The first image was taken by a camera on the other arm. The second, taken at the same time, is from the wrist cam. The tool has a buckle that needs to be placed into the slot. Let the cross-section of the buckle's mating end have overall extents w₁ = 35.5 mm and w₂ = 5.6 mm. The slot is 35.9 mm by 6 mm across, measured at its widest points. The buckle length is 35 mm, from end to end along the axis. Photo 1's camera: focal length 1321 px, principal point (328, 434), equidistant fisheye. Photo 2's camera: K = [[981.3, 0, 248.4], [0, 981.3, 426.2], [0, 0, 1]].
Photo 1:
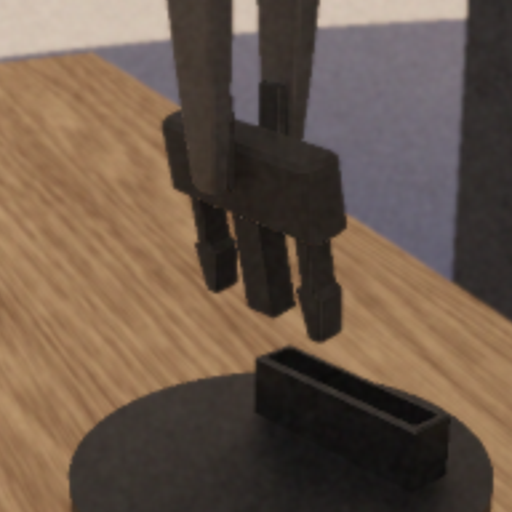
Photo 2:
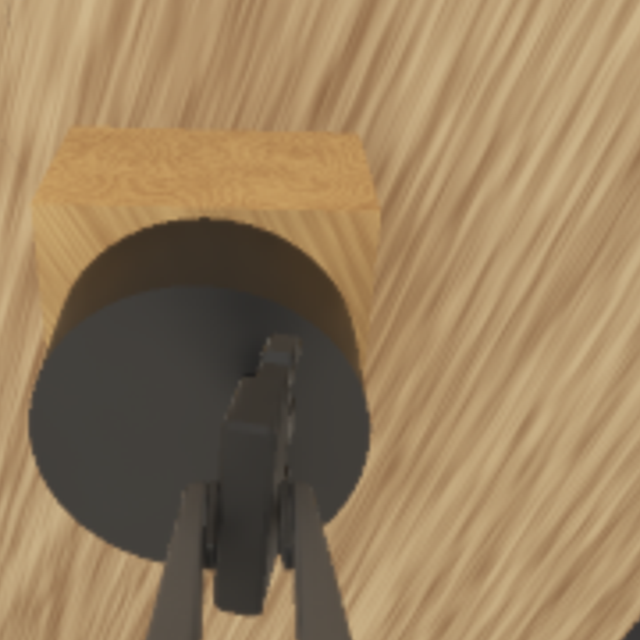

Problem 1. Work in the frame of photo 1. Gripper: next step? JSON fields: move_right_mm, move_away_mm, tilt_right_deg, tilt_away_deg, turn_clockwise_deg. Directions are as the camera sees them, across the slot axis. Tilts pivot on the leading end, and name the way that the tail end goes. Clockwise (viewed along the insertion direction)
{"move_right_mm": 13.6, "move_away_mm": -17.7, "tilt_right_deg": 8, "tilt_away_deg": 8, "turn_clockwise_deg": -2}
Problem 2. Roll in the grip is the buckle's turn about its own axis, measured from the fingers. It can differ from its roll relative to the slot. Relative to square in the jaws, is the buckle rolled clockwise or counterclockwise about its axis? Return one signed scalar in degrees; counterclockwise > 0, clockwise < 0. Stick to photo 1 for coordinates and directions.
-3
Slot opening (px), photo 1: (348, 384)
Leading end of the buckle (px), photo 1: (271, 308)
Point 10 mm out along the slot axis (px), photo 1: (350, 330)
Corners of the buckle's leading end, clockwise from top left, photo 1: (205, 288), (228, 276), (343, 330), (320, 344)
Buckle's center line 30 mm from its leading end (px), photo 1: (248, 158)
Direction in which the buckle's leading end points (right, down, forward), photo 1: [0.11, 0.80, 0.59]
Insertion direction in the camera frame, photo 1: [-0.02, 0.88, 0.47]
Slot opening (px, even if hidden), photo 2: (262, 484)
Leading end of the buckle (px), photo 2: (280, 410)
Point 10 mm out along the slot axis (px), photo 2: (263, 515)
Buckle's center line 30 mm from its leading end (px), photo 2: (247, 511)
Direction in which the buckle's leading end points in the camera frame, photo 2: [0.20, -0.55, 0.81]
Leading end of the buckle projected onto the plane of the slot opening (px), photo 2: (279, 391)
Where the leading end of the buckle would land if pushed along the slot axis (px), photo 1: (271, 341)
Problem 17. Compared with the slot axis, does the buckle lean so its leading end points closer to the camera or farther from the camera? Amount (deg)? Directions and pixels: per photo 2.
0 degrees
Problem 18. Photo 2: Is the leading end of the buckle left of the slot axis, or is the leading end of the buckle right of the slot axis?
Right
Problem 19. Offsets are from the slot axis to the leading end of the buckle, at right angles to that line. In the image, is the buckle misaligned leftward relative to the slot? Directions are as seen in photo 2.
No
